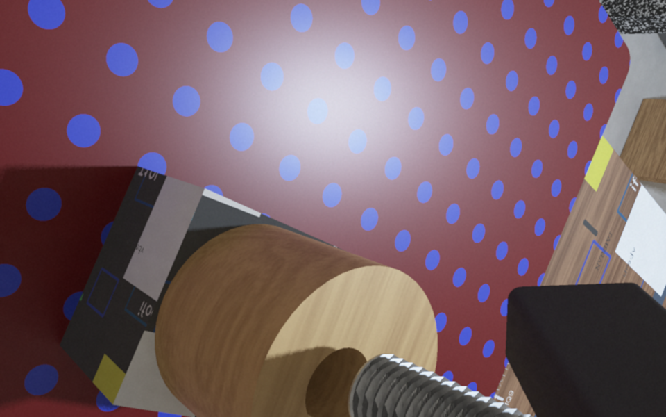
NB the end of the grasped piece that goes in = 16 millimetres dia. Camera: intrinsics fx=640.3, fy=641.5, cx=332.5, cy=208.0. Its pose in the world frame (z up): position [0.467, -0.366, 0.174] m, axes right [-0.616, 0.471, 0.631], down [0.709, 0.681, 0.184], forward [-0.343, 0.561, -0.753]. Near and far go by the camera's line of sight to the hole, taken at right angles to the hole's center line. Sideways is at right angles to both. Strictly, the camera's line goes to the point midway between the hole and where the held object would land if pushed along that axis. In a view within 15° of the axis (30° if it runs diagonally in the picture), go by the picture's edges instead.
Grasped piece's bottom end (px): [375, 390]
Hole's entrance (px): [338, 387]
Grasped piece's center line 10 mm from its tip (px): [412, 410]
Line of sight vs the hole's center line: 48°
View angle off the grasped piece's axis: 50°
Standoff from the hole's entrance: 8.6 mm
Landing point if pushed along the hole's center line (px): [347, 374]
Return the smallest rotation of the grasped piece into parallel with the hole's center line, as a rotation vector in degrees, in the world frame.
[-2, 2, 0]
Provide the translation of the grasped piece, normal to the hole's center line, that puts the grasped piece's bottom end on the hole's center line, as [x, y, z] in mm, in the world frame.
[3.2, 0.3, 0.0]
